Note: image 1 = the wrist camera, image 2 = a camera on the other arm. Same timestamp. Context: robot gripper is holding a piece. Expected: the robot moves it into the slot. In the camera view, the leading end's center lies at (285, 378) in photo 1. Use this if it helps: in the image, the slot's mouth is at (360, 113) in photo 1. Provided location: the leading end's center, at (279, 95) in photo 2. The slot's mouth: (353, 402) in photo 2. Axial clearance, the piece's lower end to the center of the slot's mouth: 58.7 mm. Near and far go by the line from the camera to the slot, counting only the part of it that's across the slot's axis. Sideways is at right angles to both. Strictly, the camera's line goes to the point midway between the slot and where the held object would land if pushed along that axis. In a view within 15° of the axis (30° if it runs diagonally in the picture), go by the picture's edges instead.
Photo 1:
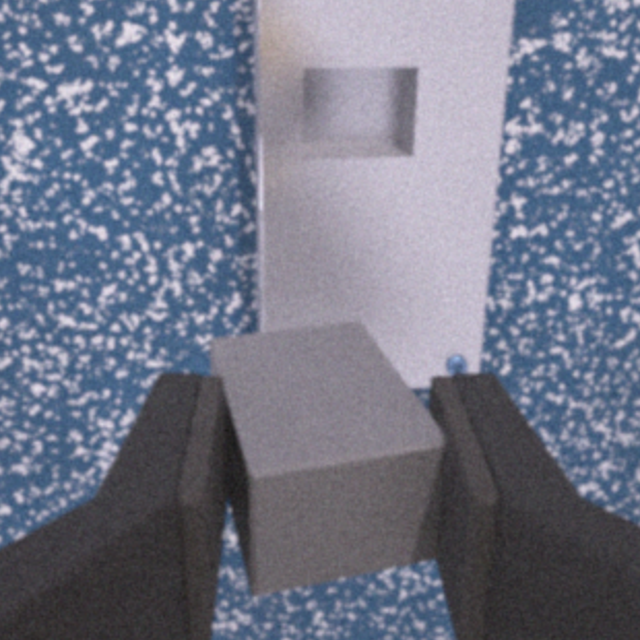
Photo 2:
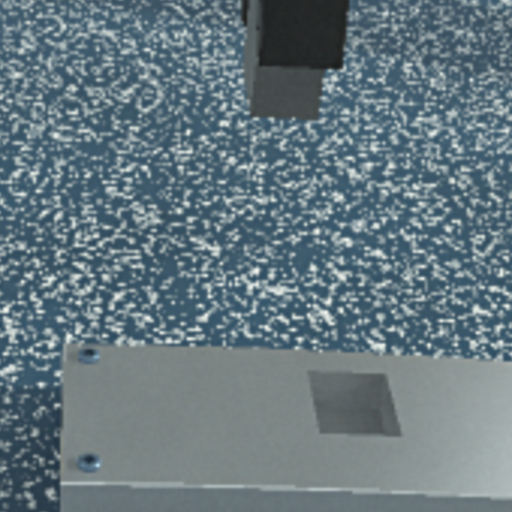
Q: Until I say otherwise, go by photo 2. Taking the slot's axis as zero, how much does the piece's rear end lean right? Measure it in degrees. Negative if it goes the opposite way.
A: +2

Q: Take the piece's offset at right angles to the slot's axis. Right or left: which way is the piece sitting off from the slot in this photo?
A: left

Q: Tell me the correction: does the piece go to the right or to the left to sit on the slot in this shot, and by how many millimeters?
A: To the right, 22.0 millimeters

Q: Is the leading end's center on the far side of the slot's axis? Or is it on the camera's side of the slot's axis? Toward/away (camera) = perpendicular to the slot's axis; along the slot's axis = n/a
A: Far side

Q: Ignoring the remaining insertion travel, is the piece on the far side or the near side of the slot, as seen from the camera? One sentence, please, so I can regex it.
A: It is on the far side.

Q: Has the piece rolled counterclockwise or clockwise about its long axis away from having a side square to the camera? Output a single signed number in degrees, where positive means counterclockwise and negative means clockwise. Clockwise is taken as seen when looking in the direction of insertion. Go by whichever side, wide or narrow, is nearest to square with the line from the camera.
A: +9

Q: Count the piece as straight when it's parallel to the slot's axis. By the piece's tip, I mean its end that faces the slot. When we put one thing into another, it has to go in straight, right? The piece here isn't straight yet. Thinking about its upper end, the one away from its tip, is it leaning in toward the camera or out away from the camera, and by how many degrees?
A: In toward the camera, 8 degrees.

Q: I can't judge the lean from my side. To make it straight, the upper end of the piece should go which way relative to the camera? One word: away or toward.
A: away
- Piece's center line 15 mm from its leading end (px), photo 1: (323, 461)
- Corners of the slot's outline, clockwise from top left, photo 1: (303, 68), (418, 66), (413, 156), (302, 159)
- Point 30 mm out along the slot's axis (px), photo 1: (401, 153)
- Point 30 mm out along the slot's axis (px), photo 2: (373, 279)
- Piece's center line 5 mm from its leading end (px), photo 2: (281, 74)
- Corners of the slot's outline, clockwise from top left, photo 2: (307, 370), (386, 374), (402, 436), (319, 433)
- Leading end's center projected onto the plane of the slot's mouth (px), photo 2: (255, 343)
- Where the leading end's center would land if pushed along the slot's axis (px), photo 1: (253, 212)
